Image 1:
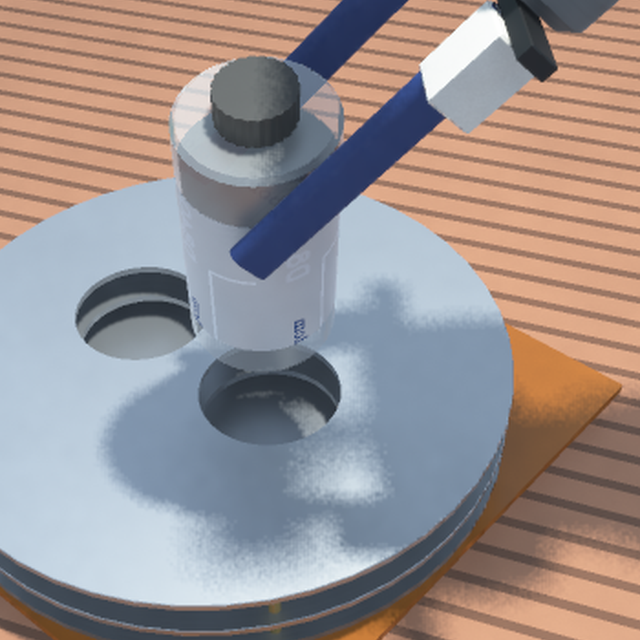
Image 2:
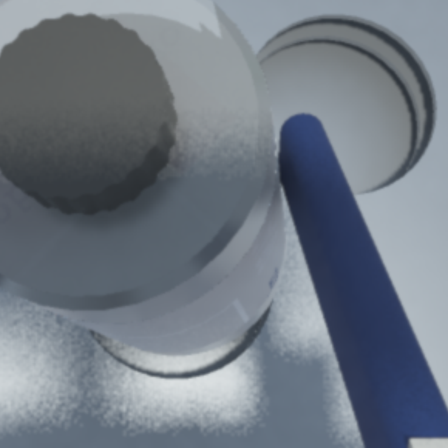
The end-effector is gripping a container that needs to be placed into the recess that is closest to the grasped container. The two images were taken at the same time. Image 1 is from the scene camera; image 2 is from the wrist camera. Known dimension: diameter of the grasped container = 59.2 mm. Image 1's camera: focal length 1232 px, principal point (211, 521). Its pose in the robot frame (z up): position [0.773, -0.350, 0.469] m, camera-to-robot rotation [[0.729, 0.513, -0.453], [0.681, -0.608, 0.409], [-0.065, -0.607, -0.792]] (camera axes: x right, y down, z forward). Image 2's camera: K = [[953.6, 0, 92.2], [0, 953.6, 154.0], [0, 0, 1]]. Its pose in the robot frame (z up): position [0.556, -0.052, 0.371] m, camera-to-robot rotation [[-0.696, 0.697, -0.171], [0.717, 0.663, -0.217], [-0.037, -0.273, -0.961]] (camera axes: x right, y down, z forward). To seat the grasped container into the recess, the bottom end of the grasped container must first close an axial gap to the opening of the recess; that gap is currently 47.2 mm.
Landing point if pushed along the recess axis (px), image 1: (266, 393)
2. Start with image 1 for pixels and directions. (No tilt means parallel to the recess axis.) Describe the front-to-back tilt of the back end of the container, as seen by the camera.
Leaning toward the camera
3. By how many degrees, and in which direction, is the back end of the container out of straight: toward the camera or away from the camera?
10°, toward the camera
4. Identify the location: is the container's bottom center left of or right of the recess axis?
Left
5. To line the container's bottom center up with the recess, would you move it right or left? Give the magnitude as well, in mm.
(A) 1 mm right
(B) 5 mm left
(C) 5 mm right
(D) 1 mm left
A
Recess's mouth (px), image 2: (173, 277)
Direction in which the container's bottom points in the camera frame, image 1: [0.06, 0.46, 0.89]
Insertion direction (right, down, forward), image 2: [0.04, 0.27, 0.96]
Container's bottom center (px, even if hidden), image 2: (175, 245)
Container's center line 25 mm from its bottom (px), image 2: (162, 227)
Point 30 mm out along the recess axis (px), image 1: (267, 342)
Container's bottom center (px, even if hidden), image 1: (262, 315)
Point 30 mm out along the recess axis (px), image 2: (178, 261)
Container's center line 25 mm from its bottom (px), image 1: (261, 277)
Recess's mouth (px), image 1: (269, 391)
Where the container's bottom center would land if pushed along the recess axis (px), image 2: (169, 272)
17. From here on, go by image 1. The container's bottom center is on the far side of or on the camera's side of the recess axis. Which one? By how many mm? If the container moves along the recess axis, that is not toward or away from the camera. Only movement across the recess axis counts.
2 mm to the camera's side
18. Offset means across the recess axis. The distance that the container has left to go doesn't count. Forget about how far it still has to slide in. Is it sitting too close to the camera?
Yes
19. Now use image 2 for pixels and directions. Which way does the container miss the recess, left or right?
left
